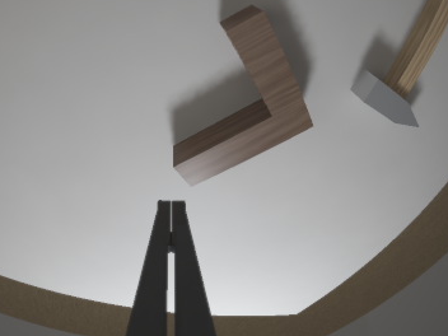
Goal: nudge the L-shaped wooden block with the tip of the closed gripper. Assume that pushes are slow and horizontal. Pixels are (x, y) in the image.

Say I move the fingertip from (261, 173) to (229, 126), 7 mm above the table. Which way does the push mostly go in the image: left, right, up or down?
up

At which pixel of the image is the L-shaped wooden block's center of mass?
(249, 109)

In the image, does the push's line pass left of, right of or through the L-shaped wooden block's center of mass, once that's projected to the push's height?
Left of it

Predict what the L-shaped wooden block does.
It slides, and turns clockwise by about 20° (seen from above).
